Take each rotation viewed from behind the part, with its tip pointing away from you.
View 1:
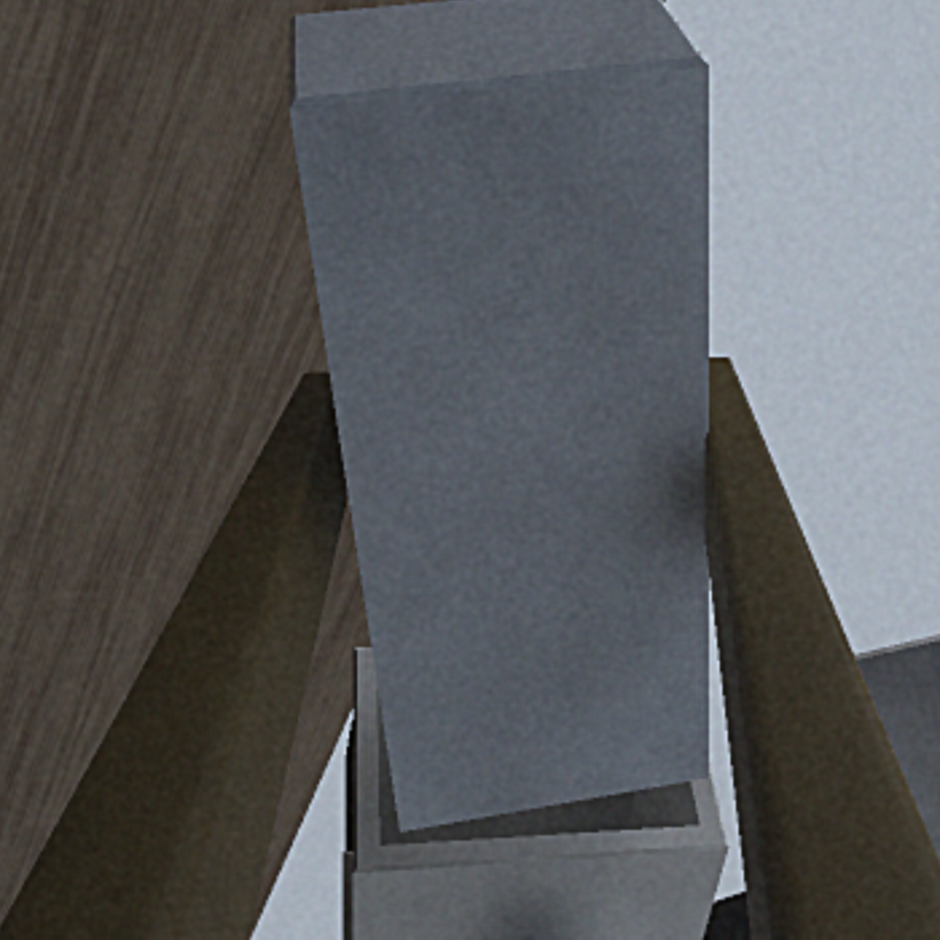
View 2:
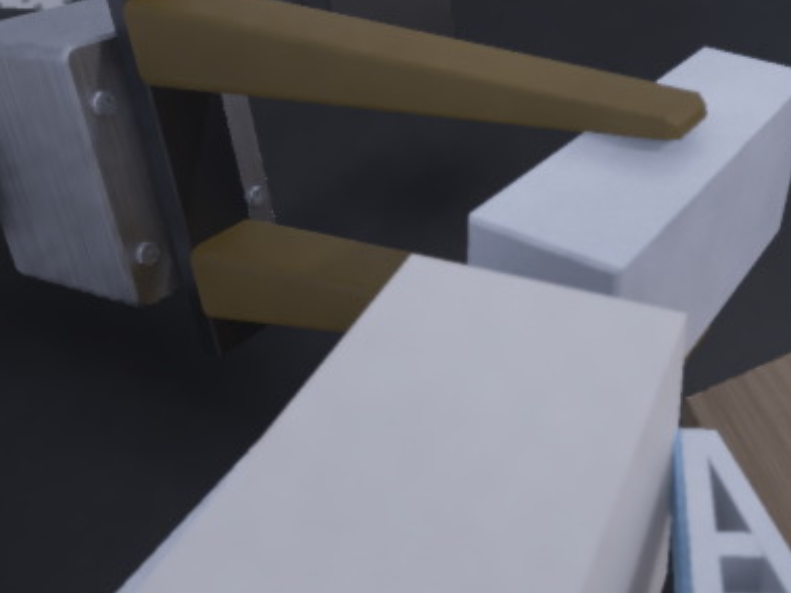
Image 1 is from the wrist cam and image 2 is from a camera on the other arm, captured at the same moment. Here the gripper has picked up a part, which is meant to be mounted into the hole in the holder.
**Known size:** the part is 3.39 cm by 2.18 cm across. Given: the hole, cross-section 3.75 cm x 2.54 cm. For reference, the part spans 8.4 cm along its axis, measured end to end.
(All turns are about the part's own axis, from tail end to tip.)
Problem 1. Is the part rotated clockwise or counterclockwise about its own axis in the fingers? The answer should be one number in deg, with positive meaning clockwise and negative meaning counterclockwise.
-10
